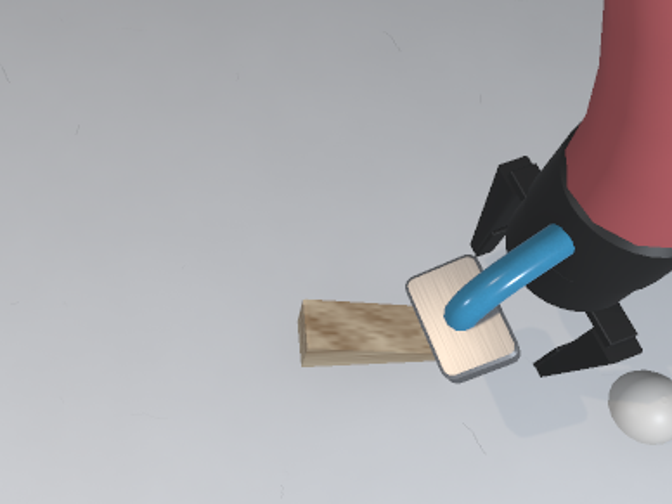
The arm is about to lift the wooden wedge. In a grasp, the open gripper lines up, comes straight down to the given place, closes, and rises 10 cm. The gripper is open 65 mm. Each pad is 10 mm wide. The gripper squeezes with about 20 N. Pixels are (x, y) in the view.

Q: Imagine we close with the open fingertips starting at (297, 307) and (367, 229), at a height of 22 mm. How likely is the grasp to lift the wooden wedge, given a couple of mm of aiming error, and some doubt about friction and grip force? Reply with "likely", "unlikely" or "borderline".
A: unlikely
